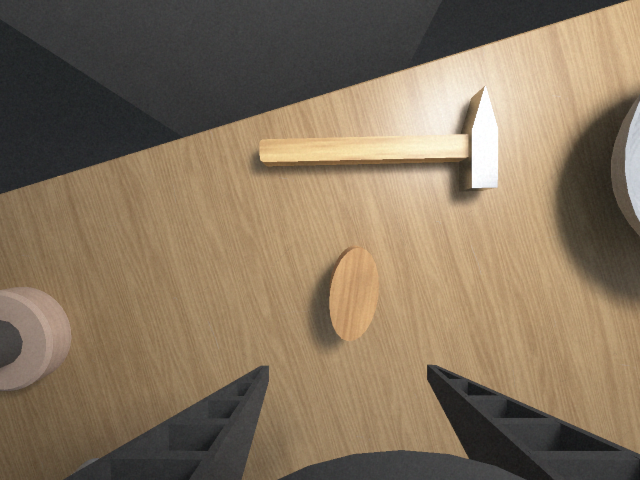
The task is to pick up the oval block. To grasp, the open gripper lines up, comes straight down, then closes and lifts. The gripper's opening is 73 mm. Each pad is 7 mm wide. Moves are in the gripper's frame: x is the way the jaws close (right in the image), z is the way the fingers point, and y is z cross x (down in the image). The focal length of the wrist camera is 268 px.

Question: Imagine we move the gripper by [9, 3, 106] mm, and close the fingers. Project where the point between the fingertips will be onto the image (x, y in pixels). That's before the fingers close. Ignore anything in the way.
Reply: [347, 308]

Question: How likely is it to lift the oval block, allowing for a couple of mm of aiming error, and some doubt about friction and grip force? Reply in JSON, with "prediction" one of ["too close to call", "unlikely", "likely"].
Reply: {"prediction": "likely"}
